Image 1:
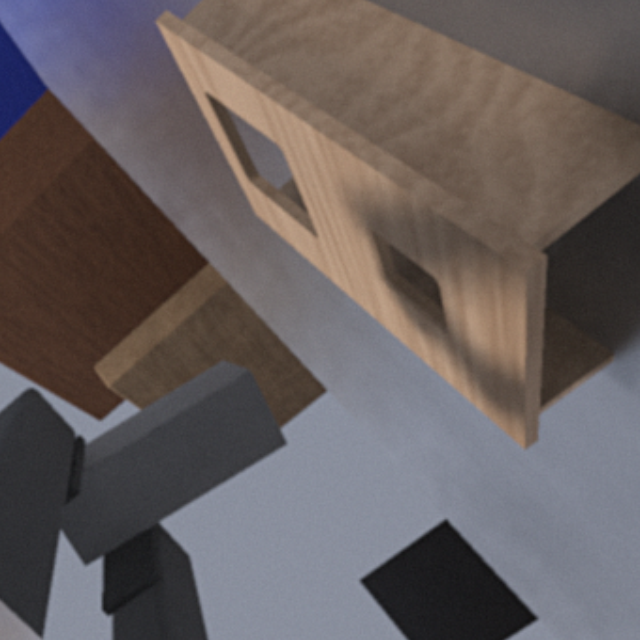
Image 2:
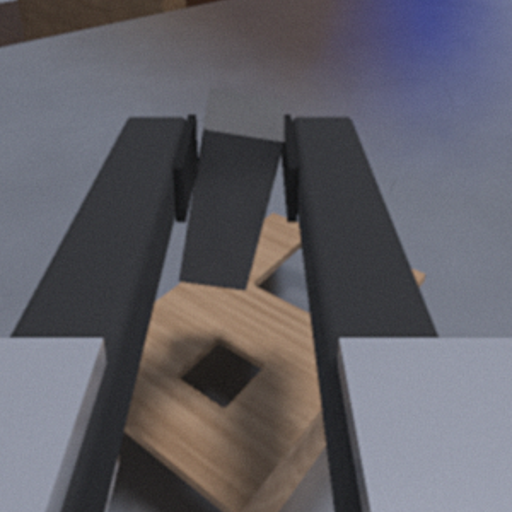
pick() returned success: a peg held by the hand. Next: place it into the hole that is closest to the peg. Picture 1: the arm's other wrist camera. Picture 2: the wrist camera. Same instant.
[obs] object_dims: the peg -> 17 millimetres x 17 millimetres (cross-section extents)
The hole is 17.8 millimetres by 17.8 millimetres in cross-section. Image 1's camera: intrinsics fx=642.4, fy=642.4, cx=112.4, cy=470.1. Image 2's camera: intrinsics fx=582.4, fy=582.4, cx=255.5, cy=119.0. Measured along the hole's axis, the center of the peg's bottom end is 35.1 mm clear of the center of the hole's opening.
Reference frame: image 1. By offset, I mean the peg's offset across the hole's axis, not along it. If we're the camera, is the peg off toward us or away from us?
away from us
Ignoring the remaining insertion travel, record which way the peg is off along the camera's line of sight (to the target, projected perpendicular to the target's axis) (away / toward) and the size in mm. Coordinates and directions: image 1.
Away, 2.3 mm
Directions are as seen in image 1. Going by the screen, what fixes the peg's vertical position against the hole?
Bring it lower
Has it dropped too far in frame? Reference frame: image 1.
No
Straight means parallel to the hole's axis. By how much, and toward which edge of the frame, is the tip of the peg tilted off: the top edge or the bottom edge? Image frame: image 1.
8.1° toward the bottom edge
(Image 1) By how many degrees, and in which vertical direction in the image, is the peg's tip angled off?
8.1° down
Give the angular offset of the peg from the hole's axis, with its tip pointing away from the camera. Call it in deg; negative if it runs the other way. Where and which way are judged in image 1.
12.4
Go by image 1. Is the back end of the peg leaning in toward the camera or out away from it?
toward
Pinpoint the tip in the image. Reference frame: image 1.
[253, 400]
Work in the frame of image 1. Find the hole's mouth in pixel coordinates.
[407, 281]
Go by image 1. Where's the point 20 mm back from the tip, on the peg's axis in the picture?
[168, 452]
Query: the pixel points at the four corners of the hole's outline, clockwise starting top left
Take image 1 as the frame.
[366, 227], [436, 280], [446, 333], [383, 281]
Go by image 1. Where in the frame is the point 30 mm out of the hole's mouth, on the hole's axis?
[277, 387]
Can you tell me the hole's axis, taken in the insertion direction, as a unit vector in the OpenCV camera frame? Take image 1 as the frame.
[0.75, -0.63, -0.22]
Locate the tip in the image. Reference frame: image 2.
[215, 260]
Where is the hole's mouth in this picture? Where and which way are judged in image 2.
[221, 368]
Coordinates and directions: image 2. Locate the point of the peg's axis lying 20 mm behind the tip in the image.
[227, 202]
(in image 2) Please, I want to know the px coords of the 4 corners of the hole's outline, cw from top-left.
[175, 374], [218, 335], [265, 363], [224, 407]
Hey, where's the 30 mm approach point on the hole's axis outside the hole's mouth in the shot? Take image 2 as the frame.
[215, 282]
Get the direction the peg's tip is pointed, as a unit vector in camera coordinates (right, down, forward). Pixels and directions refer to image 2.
[-0.18, 0.83, 0.53]
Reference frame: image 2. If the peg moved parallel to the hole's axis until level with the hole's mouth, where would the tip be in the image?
[221, 361]
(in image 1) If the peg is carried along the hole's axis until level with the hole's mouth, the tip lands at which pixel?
[401, 279]
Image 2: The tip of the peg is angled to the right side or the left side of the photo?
It is angled to the left side.
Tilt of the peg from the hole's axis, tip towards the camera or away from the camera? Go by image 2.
away
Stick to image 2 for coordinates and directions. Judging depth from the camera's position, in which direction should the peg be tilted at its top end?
Away from the camera's position
